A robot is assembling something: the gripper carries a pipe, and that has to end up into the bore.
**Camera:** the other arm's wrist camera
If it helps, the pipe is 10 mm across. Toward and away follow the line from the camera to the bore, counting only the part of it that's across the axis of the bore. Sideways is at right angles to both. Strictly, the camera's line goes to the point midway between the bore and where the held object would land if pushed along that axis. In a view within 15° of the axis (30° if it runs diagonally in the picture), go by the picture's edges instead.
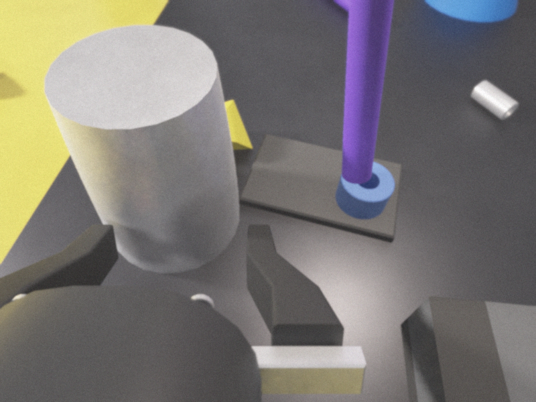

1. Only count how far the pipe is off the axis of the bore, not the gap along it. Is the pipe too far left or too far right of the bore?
left
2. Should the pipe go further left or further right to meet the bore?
right
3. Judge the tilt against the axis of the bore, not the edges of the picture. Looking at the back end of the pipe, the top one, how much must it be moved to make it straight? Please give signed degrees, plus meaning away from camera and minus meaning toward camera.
-4°
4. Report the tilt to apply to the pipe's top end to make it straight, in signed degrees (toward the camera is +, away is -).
+4°
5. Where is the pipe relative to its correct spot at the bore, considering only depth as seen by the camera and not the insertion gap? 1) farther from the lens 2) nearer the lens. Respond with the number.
2
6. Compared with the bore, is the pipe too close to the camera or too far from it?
Too close
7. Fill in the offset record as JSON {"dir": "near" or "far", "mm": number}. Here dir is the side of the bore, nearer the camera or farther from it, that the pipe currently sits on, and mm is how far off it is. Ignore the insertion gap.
{"dir": "near", "mm": 26.8}
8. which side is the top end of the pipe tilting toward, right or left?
left
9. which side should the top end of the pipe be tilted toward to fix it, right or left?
right
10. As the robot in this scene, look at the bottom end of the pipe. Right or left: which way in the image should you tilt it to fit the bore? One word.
left
